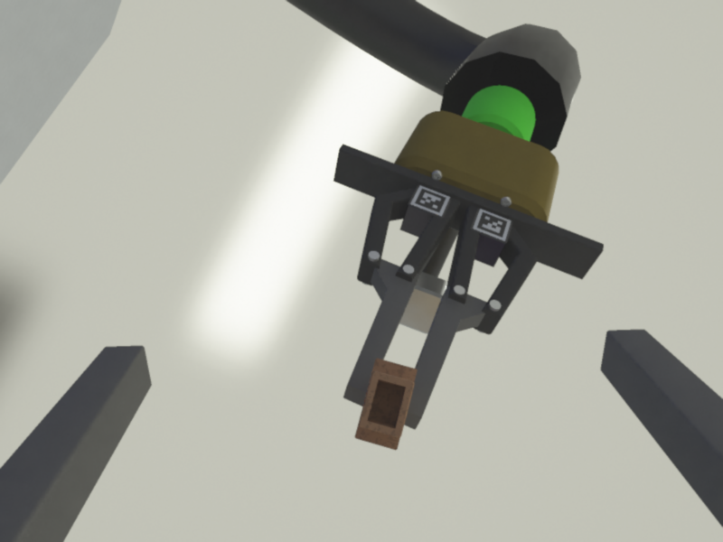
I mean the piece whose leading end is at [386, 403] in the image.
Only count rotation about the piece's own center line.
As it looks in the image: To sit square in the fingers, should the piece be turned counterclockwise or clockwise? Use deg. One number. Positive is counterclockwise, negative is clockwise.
-8
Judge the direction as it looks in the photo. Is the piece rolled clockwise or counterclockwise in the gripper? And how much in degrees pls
Counterclockwise, 8°
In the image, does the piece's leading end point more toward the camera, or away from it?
Toward
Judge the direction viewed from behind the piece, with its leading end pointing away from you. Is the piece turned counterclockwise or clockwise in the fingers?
Clockwise
